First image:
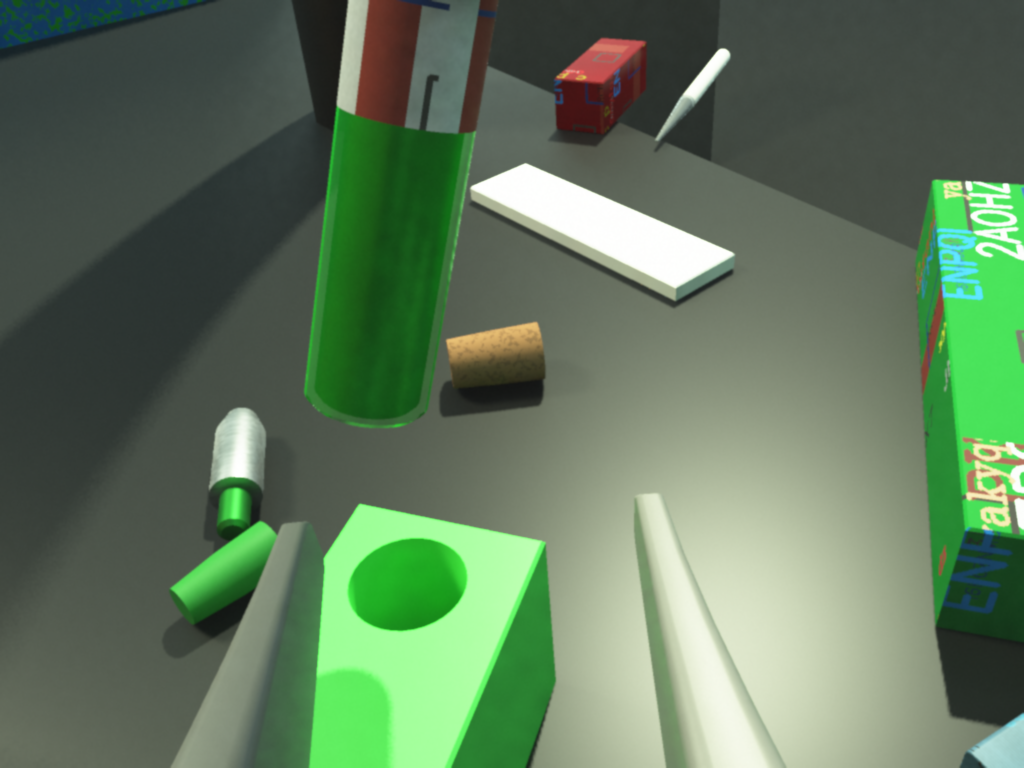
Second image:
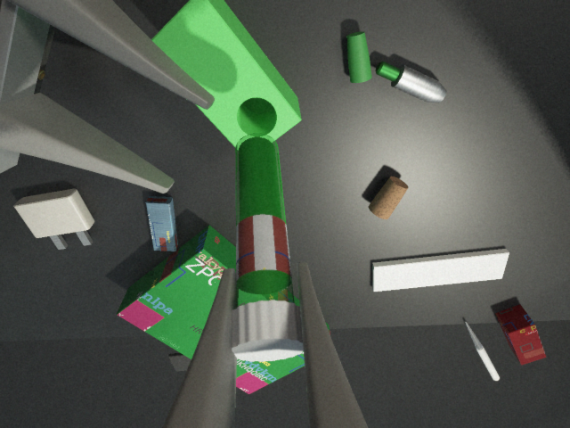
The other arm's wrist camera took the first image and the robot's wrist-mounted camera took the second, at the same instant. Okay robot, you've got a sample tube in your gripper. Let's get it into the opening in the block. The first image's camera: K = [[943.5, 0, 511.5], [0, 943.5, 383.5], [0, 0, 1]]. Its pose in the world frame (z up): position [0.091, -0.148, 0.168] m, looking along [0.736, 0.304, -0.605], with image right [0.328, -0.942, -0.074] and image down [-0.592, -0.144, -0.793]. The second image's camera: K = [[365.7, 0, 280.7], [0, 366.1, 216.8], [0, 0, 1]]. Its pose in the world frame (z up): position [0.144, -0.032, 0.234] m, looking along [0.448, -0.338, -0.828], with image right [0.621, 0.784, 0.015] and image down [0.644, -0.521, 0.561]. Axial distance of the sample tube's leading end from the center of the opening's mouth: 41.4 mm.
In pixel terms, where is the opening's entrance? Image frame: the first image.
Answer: [407, 582]
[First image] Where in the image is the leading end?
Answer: [366, 402]
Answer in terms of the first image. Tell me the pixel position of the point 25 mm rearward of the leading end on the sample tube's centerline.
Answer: [387, 251]
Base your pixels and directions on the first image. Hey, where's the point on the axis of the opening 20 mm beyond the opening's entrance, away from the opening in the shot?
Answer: [391, 504]
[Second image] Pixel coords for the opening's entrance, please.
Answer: [256, 117]
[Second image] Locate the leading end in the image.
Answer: [256, 148]
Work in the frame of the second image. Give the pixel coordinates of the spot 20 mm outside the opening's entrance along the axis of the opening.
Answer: [255, 131]
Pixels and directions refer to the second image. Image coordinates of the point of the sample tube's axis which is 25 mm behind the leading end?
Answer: [259, 190]
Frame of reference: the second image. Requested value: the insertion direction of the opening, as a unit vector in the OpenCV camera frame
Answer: [-0.02, -0.56, 0.83]
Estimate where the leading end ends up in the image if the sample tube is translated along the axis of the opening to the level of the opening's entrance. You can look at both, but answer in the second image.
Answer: [259, 117]
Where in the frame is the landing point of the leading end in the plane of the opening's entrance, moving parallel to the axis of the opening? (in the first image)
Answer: [403, 576]
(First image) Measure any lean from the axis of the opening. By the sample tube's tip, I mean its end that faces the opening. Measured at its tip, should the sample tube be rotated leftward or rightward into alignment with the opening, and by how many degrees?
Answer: Rightward, 18°
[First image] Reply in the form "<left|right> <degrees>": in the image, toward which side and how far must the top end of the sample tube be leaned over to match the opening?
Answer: left 18
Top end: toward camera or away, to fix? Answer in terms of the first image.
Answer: toward
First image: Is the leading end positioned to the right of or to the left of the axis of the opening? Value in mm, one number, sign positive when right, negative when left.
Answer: -0.5
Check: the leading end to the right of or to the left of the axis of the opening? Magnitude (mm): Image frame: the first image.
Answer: 0.5 mm left
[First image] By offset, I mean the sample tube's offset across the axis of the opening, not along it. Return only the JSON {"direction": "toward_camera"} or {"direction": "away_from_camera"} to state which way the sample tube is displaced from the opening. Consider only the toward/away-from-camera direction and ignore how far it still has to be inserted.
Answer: {"direction": "away_from_camera"}
